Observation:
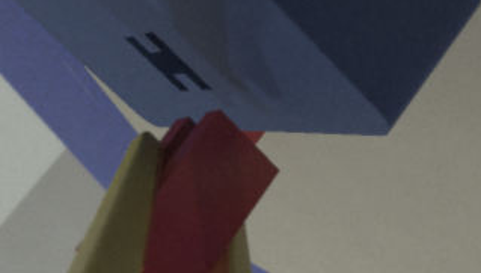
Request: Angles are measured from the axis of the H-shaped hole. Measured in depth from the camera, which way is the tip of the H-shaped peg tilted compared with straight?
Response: Away from the camera
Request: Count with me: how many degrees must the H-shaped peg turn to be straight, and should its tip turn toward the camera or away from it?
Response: 9.2 degrees, toward the camera.
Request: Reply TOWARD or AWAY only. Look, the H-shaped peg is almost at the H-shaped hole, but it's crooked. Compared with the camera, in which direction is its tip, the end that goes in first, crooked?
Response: AWAY
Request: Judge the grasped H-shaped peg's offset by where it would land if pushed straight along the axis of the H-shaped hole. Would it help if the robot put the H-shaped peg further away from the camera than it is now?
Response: Yes
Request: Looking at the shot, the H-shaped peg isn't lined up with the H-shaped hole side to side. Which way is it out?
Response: Right
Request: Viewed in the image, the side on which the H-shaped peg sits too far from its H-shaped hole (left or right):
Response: Right
